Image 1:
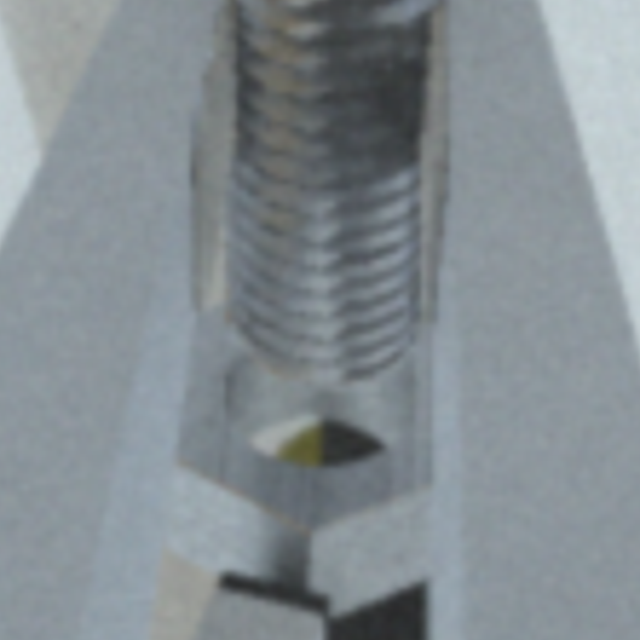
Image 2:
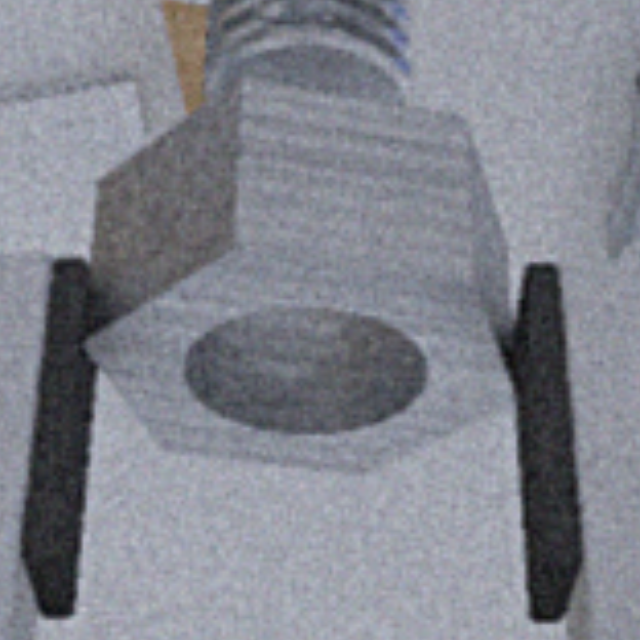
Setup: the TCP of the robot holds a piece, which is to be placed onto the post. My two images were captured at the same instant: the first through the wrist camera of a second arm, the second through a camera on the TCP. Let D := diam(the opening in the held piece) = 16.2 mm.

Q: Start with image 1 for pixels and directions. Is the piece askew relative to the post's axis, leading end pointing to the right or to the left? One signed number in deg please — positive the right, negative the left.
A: 0
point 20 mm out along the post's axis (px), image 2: (304, 343)
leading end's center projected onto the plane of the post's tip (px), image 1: (323, 319)
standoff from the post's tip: 8.8 mm
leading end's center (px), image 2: (308, 209)
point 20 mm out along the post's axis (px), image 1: (318, 472)
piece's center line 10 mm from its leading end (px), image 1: (318, 463)
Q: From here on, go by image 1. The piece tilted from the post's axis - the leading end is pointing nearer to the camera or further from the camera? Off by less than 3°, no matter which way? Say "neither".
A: neither
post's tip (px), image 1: (324, 320)
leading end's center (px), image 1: (321, 390)
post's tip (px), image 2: (308, 112)
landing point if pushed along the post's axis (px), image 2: (309, 113)
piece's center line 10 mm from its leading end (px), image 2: (306, 329)
